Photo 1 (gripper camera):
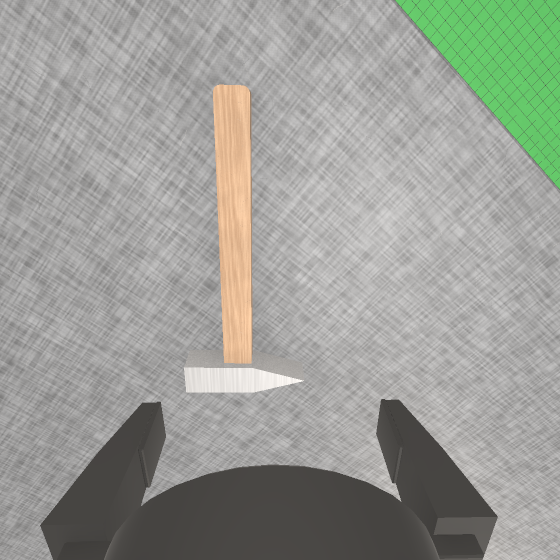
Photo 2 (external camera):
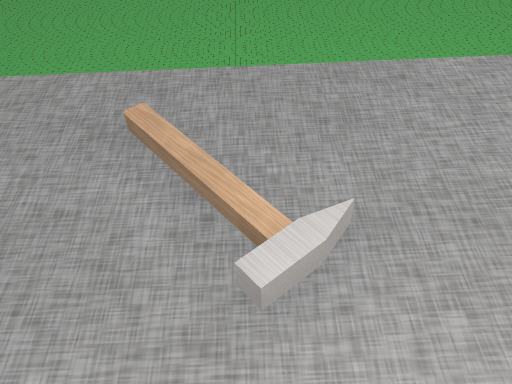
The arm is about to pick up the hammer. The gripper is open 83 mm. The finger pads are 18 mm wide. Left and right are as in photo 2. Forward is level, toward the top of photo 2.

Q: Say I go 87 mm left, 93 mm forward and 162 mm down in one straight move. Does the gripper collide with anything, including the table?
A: Yes.
